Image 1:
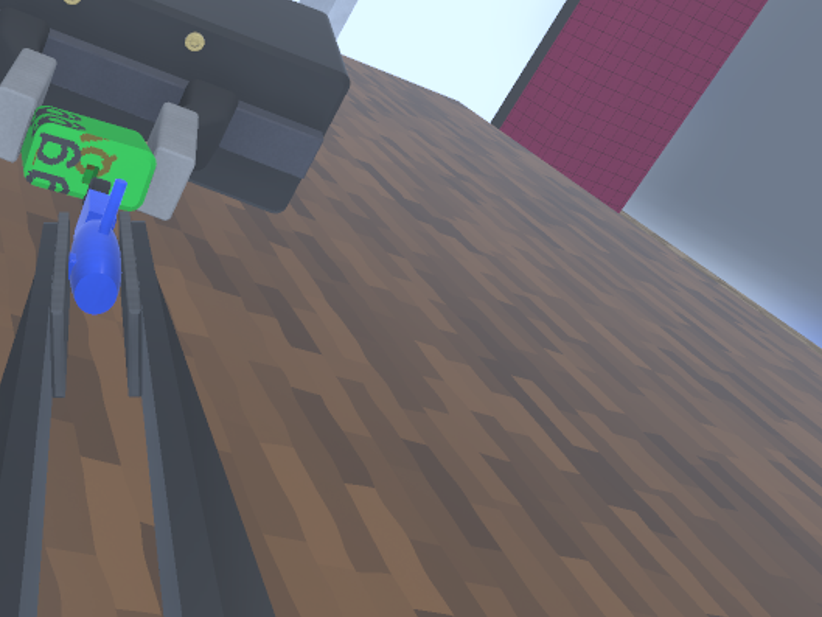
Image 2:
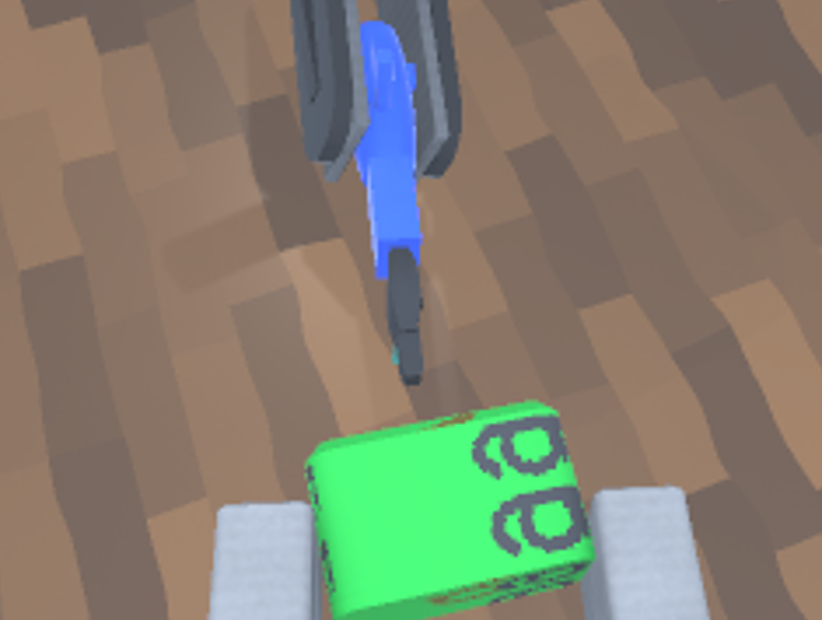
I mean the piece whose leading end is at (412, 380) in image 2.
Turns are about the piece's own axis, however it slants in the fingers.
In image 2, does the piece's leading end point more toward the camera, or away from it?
toward
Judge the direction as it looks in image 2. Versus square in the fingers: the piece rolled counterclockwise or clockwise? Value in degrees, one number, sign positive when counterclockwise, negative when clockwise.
19
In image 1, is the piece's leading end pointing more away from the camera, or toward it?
away
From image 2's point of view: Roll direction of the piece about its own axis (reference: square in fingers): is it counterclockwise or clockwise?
counterclockwise
